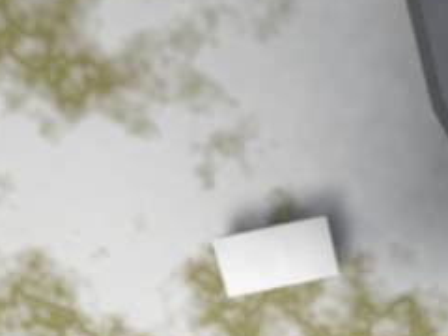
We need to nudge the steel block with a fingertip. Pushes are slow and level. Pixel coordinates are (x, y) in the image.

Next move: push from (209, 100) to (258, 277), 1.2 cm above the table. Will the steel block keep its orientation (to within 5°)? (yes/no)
no

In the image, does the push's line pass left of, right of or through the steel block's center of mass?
Left of it

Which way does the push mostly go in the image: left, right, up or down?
down
